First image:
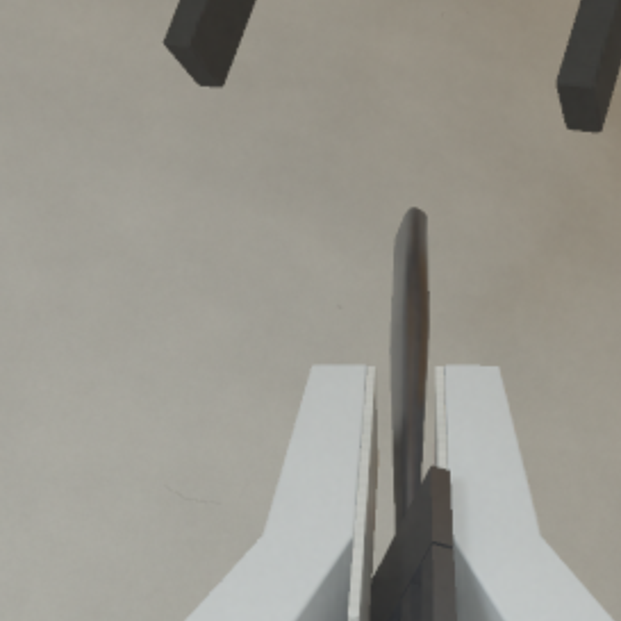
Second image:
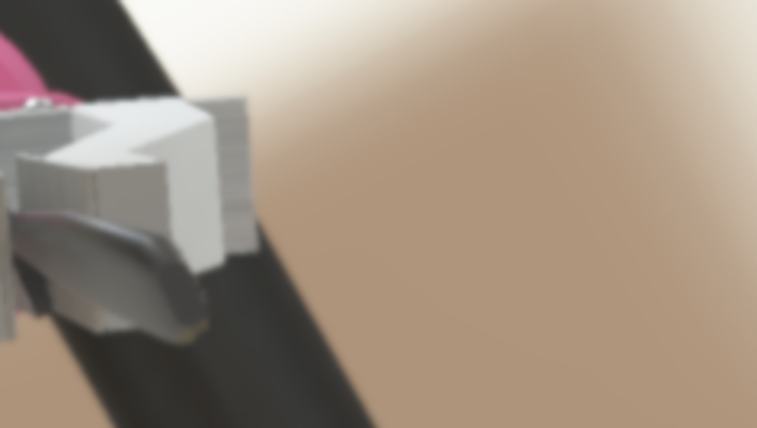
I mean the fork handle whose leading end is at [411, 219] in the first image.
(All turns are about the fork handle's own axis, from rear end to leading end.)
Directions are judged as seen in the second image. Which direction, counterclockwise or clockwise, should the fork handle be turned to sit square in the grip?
clockwise

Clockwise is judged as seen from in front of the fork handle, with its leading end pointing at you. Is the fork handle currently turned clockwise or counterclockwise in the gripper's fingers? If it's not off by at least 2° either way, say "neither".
counterclockwise

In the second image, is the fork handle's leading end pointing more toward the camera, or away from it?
toward

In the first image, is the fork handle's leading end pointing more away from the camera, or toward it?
away

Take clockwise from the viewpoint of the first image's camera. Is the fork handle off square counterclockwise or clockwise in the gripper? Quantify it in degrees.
clockwise, 21°
